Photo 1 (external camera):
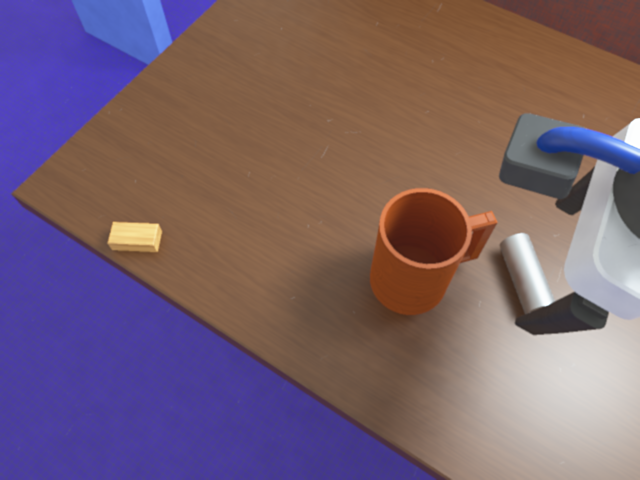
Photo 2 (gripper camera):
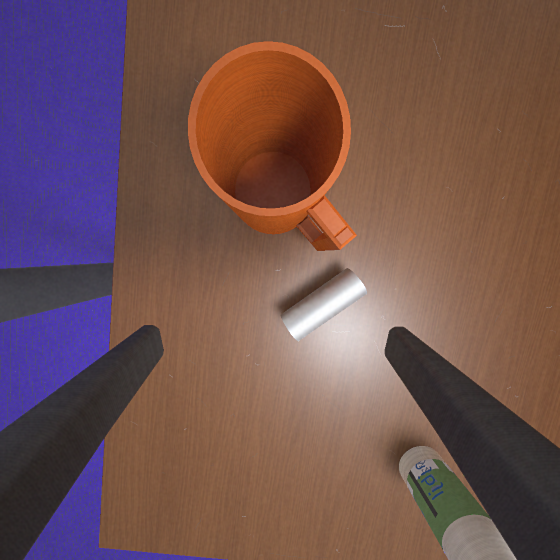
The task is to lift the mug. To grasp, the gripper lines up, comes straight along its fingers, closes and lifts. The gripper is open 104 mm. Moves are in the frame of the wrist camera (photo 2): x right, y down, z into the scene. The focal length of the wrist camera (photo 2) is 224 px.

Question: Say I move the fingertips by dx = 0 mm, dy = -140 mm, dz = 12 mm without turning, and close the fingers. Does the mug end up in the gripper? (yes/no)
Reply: no
